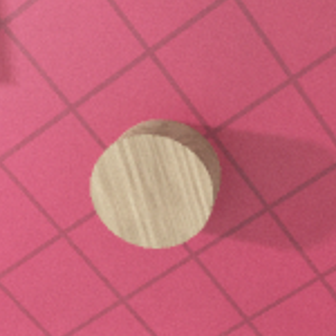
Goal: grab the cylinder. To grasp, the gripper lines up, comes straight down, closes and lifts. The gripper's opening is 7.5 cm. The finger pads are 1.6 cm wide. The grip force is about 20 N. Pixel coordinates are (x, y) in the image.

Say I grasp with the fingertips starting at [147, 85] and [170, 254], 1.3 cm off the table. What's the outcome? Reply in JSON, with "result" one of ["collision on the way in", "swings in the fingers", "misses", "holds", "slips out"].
{"result": "holds"}
